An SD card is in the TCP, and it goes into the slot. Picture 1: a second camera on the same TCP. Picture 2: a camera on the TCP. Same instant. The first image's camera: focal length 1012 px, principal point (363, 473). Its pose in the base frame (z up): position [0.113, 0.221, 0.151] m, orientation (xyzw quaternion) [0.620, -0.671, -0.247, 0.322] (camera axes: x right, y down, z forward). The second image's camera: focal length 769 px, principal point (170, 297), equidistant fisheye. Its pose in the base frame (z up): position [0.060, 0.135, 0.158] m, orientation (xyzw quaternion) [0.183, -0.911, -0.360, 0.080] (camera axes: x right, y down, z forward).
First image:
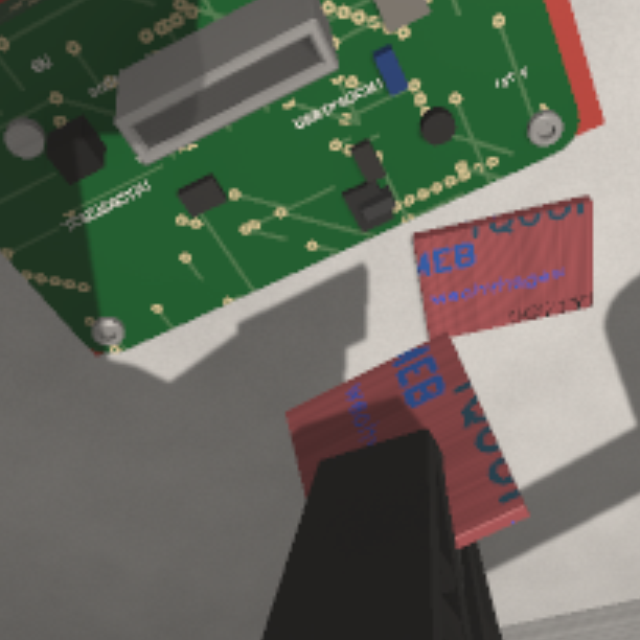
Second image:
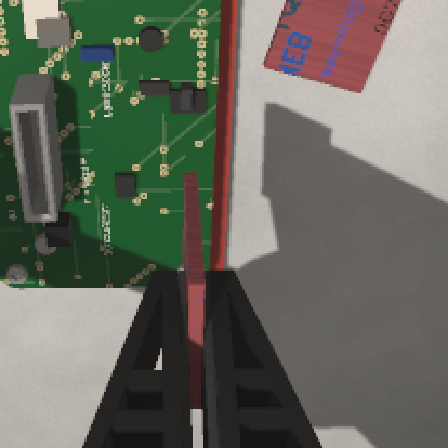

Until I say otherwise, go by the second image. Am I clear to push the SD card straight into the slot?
Not yet. Swing the SD card's rear end 5° to the far side, pivoting on its leading end. Move the SD card 30.5 mm left and 6.3 mm to the far side. Then push it straight in.
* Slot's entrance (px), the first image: (226, 96)
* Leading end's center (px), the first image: (367, 376)
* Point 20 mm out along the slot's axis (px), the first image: (232, 180)
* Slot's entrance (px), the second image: (33, 167)
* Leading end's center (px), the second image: (189, 230)
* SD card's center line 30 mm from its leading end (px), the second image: (195, 343)
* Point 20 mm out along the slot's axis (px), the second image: (20, 226)
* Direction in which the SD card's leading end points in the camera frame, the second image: [-0.01, -0.62, 0.79]
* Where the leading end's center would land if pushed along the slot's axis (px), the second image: (185, 154)
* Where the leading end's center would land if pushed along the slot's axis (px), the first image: (346, 264)

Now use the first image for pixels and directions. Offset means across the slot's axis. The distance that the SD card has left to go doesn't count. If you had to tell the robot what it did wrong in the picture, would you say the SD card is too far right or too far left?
I'd say it's too far right.

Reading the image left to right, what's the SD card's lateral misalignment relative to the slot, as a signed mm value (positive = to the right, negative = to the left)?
+13.0 mm

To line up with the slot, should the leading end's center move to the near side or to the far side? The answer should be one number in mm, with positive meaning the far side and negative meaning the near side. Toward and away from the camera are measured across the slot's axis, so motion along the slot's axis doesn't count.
-28.3

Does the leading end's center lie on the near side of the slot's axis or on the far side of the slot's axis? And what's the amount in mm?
Far side, 28.3 mm
